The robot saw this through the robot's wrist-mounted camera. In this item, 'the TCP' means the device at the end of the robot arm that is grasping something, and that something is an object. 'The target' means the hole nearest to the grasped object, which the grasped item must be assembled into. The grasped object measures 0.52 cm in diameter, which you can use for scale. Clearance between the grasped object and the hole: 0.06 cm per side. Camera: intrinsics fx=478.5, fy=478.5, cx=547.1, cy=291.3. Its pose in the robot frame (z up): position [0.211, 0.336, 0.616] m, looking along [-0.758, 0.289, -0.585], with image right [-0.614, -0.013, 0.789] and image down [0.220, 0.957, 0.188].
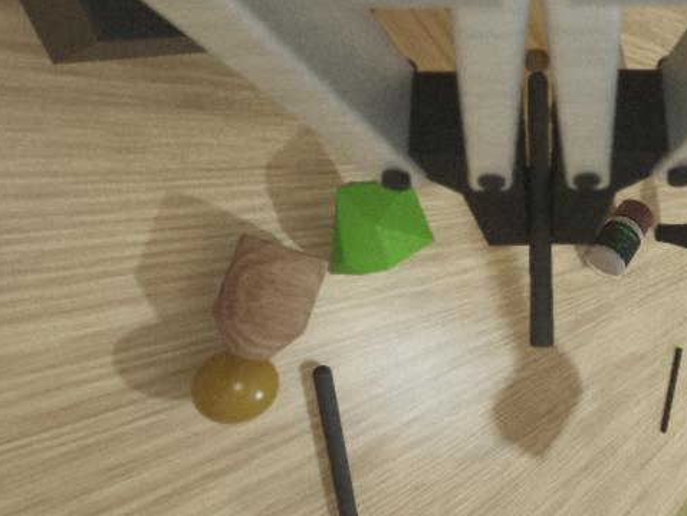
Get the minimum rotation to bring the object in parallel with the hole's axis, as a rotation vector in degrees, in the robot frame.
[12, -1, -11]
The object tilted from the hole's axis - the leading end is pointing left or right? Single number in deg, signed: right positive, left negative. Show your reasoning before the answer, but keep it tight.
Leading end at (537, 74)
50 mm back along its center line: (540, 264)
If it were straight, that would be at (550, 232)
The difference has a component of 12.4 px left
At about 4.8 px/mm, that's 12.4 / 4.8 = 2.6 mm
Its tail end leans asin(2.6 / 50) = 3° that way, so its leading end points right
=> +3
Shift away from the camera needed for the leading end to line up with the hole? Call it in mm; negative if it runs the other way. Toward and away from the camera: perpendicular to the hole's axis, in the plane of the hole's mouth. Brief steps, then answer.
Leading end at (537, 74), hole at (536, 61)
Gap along the axis ≈ 0.3 mm
Pushed straight in, it lands at (537, 73)
Its miss has a component of 11.7 px farther from the camera
Scale that way ≈ 3.72 px/mm
Offset = 11.7 / 3.72 = 3.1 mm
=> -3.1
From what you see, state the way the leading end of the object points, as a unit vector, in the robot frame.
[-0.40, -0.85, -0.35]
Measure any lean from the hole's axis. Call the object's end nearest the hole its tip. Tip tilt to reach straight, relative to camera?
16° away from the camera.
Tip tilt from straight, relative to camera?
16° toward the camera.
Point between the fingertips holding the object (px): (539, 215)
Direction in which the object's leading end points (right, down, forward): [-0.02, -0.96, 0.26]
